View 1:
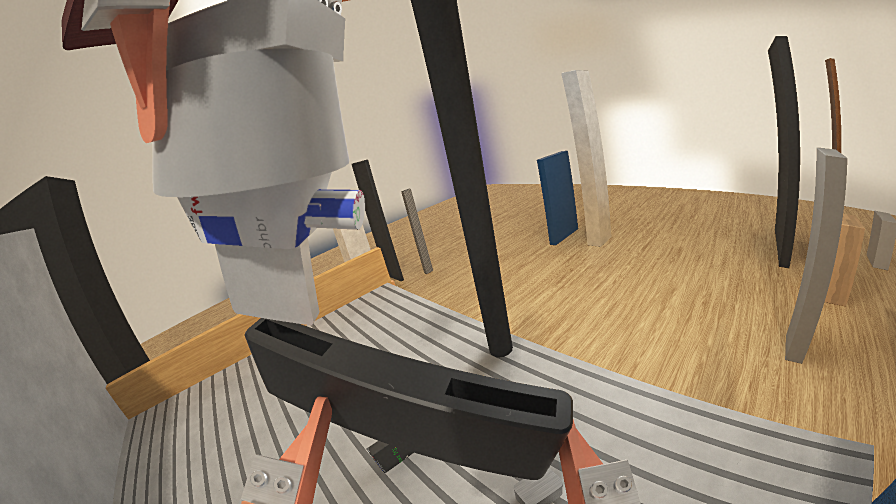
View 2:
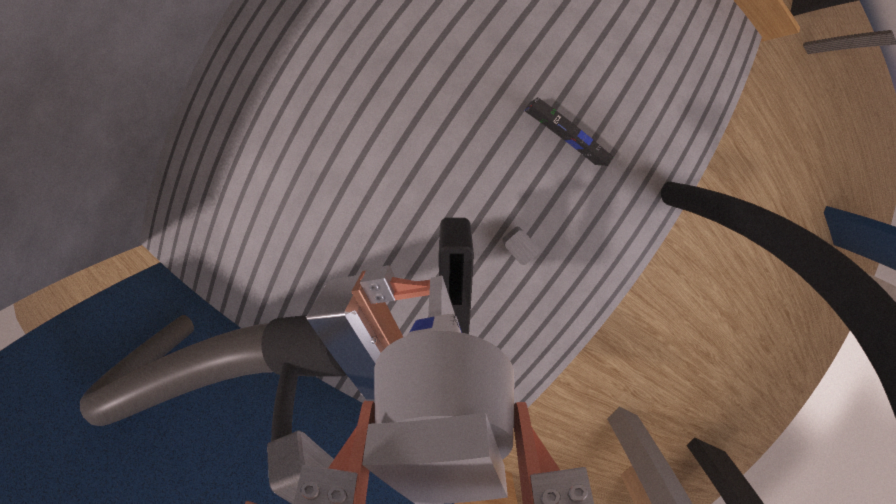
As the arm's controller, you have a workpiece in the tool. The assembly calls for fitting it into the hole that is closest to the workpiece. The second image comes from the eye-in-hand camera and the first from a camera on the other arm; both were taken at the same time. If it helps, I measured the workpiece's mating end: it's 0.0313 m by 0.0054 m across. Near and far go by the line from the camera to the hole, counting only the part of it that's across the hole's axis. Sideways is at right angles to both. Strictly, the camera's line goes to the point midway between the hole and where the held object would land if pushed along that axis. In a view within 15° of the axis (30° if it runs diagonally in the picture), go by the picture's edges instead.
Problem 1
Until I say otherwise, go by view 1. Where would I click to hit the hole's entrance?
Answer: (291, 336)

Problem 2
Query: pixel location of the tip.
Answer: (274, 314)

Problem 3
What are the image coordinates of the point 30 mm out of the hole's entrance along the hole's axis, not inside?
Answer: (272, 262)

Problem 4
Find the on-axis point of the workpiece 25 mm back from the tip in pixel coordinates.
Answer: (258, 244)

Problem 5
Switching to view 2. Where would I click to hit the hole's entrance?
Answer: (456, 280)

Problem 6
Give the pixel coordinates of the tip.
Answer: (444, 300)

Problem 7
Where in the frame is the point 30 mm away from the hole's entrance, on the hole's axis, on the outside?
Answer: (457, 322)

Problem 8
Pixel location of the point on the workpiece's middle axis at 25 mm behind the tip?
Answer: (444, 339)

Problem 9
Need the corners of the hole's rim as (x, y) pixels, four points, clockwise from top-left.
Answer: (449, 253), (464, 253), (462, 304), (449, 304)

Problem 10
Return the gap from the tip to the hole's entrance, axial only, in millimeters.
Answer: 13.8

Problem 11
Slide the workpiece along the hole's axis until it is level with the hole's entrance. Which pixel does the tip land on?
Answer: (445, 282)

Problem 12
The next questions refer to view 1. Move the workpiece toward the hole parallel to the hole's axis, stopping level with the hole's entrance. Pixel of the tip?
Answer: (284, 346)

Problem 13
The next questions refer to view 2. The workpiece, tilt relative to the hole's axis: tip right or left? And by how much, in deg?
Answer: 1 degree left

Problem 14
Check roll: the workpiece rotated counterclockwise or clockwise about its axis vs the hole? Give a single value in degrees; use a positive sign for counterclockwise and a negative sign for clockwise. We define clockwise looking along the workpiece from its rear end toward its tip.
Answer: 14

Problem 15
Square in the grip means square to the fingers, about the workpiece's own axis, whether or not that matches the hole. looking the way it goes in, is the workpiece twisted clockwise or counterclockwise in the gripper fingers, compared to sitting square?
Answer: counterclockwise

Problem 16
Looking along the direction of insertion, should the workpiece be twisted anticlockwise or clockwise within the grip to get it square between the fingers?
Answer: clockwise

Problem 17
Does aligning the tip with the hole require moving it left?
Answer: no

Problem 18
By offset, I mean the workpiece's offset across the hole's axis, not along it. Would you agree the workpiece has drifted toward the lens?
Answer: No
